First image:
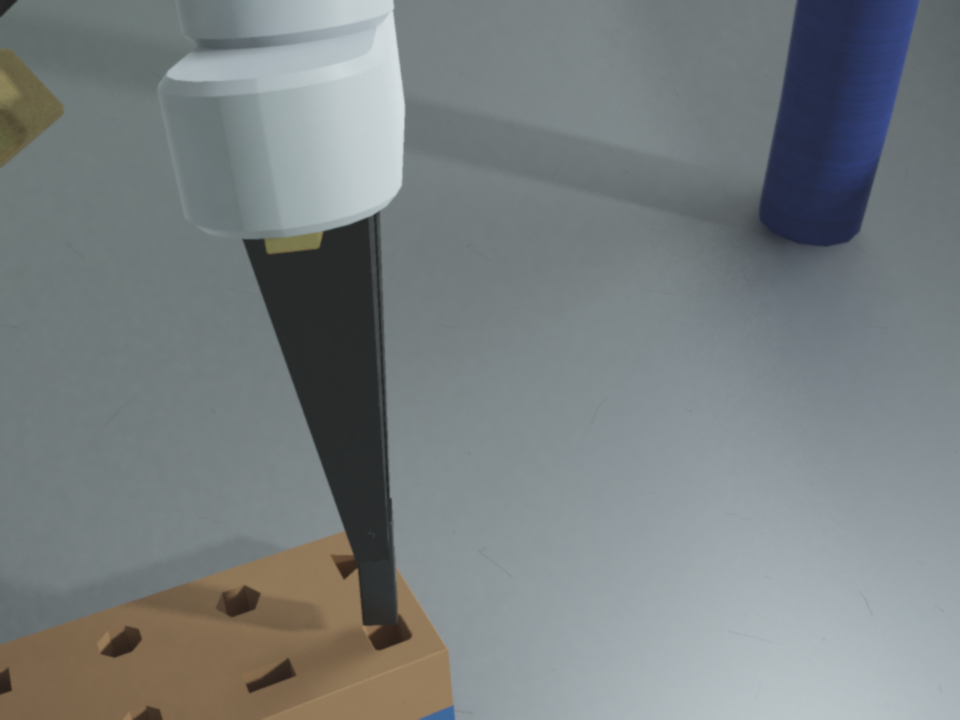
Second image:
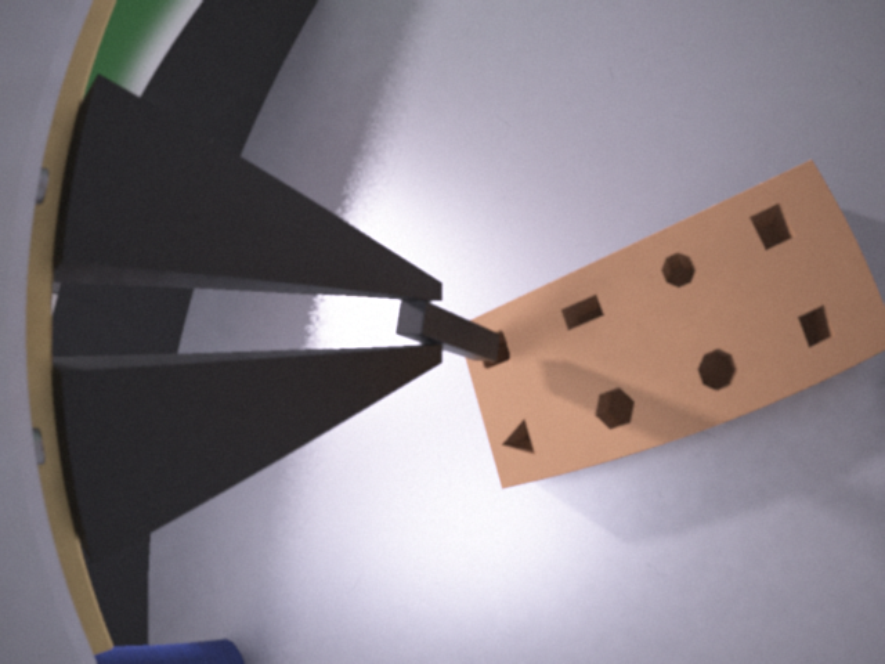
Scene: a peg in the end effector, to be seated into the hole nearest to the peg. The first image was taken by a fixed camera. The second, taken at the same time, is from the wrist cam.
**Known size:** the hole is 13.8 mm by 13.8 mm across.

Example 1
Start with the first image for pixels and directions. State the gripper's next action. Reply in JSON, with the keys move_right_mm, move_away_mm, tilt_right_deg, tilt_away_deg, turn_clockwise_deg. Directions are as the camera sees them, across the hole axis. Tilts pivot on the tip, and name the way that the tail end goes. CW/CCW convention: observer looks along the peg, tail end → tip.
{"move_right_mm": 1.6, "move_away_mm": 0.5, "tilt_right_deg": -2, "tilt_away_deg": 8, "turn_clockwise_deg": -22}
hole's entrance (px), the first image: (387, 631)
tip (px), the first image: (380, 612)
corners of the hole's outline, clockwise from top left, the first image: (362, 625), (398, 612), (413, 637), (376, 651)
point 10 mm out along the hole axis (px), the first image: (384, 610)
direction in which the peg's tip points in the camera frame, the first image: [-0.01, 0.79, 0.61]
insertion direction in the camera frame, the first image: [0.05, 0.86, 0.51]
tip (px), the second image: (486, 347)
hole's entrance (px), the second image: (493, 349)
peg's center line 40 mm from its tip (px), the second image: (427, 324)
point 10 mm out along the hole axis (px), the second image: (483, 348)
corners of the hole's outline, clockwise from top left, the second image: (476, 341), (502, 329), (511, 359), (485, 369)
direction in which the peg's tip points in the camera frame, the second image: [0.58, 0.23, 0.78]
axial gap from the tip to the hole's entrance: 10.0 mm
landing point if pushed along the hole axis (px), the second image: (497, 348)
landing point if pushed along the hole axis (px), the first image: (383, 633)
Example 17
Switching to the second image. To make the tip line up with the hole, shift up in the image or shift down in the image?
down
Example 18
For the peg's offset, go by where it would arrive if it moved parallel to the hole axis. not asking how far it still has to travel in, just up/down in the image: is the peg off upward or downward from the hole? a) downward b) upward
b
